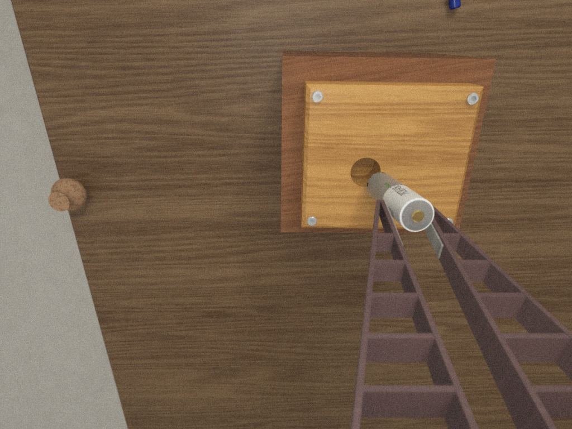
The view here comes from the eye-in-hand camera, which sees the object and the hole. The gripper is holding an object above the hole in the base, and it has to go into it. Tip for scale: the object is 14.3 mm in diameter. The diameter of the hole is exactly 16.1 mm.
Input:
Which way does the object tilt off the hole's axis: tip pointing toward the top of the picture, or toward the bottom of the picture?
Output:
Down

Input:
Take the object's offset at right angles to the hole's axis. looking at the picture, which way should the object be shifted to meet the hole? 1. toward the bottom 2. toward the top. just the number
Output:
2

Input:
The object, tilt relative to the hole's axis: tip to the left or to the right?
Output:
Left

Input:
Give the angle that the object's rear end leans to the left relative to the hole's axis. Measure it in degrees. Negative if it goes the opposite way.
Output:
-4
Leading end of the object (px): (379, 185)
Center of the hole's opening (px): (365, 172)
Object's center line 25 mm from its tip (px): (396, 198)
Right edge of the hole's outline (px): (380, 172)
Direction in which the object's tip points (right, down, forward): [-0.08, -0.31, 0.95]
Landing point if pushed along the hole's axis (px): (377, 181)
